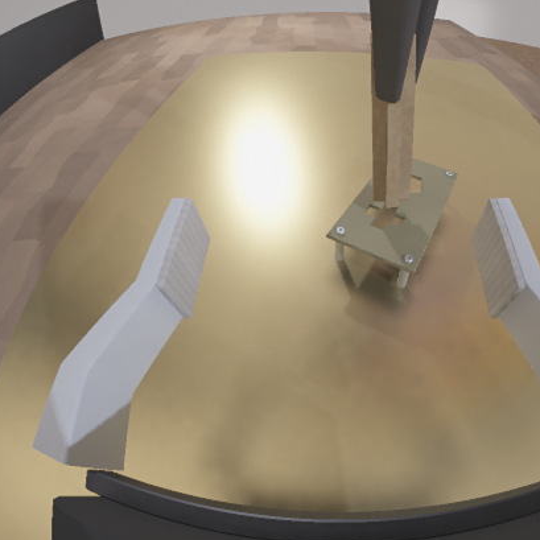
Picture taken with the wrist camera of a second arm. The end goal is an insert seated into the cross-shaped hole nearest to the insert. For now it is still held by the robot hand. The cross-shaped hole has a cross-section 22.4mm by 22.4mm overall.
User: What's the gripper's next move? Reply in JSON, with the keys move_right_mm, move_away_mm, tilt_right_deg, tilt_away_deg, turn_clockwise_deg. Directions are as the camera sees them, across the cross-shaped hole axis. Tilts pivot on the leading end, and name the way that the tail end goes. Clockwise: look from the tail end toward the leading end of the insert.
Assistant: {"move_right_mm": -1.6, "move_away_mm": -5.5, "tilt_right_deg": 6, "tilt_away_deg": -7, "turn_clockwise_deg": 26}
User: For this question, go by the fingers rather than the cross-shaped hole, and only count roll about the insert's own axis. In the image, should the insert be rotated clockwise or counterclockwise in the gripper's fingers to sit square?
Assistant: clockwise
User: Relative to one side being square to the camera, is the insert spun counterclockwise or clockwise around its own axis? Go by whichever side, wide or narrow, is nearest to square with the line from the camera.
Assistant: Counterclockwise
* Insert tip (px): [390, 198]
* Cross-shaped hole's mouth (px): [384, 215]
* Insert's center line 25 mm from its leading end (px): [391, 159]
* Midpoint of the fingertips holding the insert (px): [397, 91]
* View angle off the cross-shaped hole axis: 47 deg
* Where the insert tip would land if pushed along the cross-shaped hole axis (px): [388, 209]
